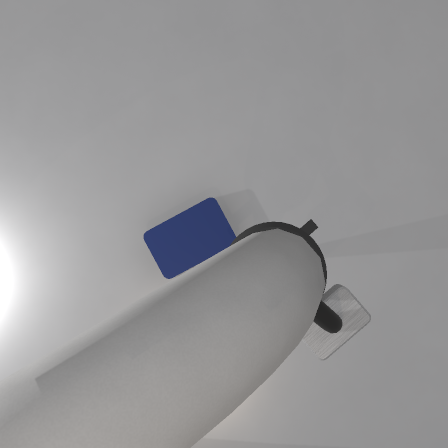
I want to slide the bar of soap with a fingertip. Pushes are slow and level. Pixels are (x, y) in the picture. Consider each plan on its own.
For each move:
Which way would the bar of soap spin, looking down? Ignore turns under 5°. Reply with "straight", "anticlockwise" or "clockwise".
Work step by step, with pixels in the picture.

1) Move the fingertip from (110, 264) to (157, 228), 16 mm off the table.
Center of mass: (190, 237)
Looking along the push, its line passes 28 mm left of the center of mass.
Pushing on the left turns it clockwise.
Answer: clockwise

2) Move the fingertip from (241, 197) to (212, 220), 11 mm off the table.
Center of mass: (190, 237)
The line of the push goes through the center of mass.
That leaves almost no lever to turn it.
Answer: straight

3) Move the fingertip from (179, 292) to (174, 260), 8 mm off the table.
Center of mass: (190, 237)
Looking along the push, its line passes 21 mm left of the center of mass.
Pushing on the left turns it clockwise.
Answer: clockwise

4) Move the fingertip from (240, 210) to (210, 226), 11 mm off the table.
Center of mass: (190, 237)
Looking along the push, its line passes 1 mm right of the center of mass.
That leaves almost no lever to turn it.
Answer: straight

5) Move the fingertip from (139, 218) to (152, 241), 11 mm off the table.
Center of mass: (190, 237)
Looking along the push, its line passes 36 mm right of the center of mass.
Pushing on the right turns it counterclockwise.
Answer: anticlockwise

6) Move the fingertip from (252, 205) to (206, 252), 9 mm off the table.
Center of mass: (190, 237)
Looking along the push, its line passes 23 mm left of the center of mass.
Pushing on the left turns it clockwise.
Answer: clockwise

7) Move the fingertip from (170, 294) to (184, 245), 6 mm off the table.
Center of mass: (190, 237)
Looking along the push, its line passes 4 mm left of the center of mass.
The fingertip meets that side 36° from head-on, so it slides along it, and the force ends up left of the center of mass.
That turns it clockwise.
Answer: clockwise

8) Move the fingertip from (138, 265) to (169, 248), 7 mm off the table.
Center of mass: (190, 237)
The line of the push goes through the center of mass.
That leaves almost no lever to turn it.
Answer: straight
